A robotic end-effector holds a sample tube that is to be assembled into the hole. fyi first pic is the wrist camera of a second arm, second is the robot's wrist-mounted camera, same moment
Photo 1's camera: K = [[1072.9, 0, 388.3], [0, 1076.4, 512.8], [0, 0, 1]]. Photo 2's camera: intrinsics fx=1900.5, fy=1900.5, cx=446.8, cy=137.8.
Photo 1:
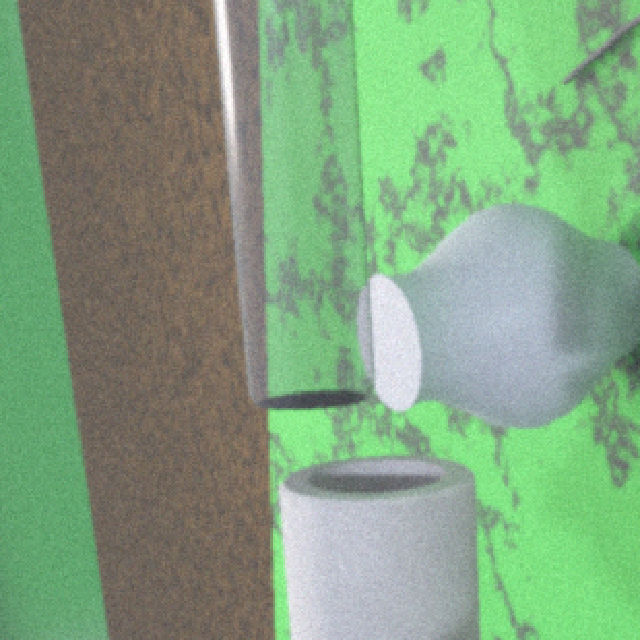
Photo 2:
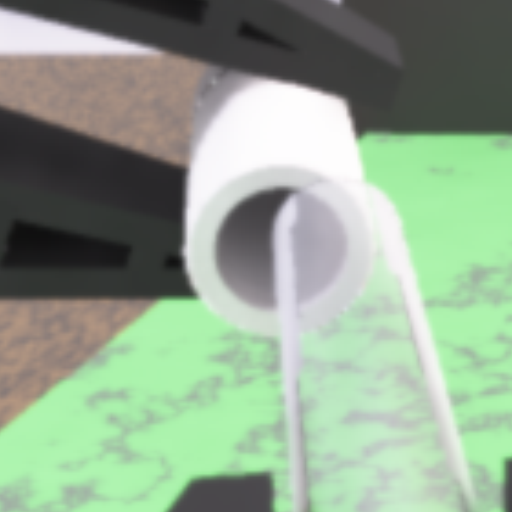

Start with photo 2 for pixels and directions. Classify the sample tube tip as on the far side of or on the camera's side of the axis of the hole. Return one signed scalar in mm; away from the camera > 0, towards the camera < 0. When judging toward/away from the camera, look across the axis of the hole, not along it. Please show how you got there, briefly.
Photo 2: tip at [337, 234], hole at [281, 250]
Photo 1: tip at [313, 399], hole at [376, 475]
Let g be the gap along the axis, d the offset away from photo 2's camera, and s the offset to the right in photo 2
s ≈ 4.8 mm
In photo 2 it looks -0.9 mm out along the axis: 0.34 g + 0.94 d - 0.04 s = -0.9
In photo 1 it looks 6.7 mm out along the axis: 0.97 g + 0.11 d + 0.2 s = 6.7
Solving: g = 6.3 mm, d = -3.0 mm
Final answer: -3.0

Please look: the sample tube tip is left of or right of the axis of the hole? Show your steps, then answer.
Tip at [337, 234], hole at [281, 250]
Gap along the axis ≈ 6.2 mm
Pushed straight in, it lands at [332, 210]
Its miss has a component of 56.1 px right
Scale that way ≈ 11.61 px/mm
Offset = 56.1 / 11.61 = 4.8 mm
Final answer: Right
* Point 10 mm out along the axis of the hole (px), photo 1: [369, 356]
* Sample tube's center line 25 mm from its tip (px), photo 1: [289, 84]
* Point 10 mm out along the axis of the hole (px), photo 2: [285, 292]
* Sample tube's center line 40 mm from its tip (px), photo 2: [373, 447]
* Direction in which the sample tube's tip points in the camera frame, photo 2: [-0.11, -0.29, 0.95]
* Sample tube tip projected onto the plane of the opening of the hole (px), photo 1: [318, 471]
